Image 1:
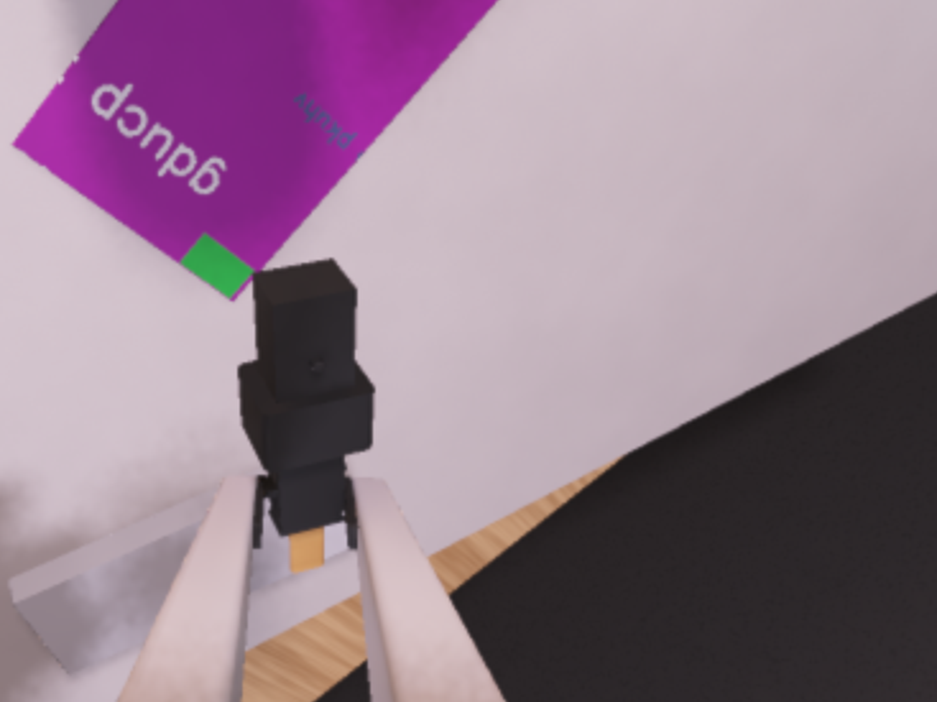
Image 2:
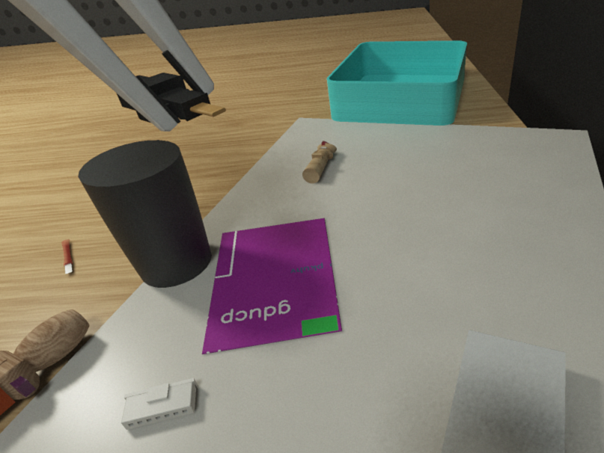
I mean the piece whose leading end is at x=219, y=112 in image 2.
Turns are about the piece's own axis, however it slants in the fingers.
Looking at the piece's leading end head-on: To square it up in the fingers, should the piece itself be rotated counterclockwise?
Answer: yes

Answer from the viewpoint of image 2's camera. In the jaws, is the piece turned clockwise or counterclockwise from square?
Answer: clockwise

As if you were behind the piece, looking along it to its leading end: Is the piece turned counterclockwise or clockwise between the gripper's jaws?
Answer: counterclockwise
